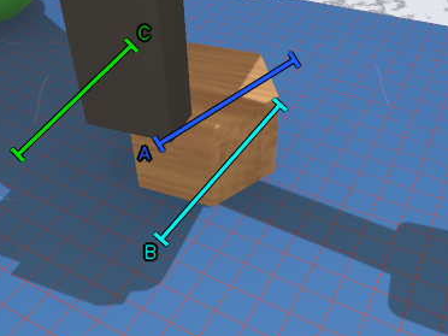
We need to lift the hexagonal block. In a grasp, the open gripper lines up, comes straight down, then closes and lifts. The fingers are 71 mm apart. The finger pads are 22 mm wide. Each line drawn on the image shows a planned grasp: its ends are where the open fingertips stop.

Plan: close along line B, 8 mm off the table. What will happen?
It's held firmly, and lifts cleanly.
